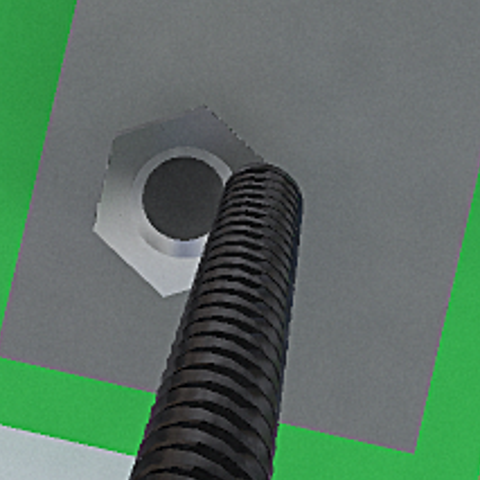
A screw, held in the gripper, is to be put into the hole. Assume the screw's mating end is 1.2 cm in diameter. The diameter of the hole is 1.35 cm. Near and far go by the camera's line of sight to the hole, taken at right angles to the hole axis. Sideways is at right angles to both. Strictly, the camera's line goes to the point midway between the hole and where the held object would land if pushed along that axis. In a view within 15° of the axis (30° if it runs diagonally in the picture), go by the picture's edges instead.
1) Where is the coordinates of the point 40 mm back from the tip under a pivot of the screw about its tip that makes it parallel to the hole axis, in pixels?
[353, 336]
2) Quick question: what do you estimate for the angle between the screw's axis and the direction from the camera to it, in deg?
32°
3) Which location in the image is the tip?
[263, 196]
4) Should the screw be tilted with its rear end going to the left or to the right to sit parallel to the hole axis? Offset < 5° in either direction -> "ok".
right
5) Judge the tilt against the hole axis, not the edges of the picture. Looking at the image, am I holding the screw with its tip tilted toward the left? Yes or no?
No
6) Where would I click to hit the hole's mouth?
[185, 202]
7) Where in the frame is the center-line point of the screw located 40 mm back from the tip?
[214, 418]
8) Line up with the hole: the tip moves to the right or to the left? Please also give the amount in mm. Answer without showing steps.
left, 11 mm
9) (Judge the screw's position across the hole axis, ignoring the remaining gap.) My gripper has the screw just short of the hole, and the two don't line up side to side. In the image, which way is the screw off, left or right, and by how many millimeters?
Right, 11 mm
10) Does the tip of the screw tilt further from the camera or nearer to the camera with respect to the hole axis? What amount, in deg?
nearer, 5°
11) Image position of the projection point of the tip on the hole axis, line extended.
[188, 213]
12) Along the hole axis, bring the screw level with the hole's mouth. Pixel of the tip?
[256, 186]
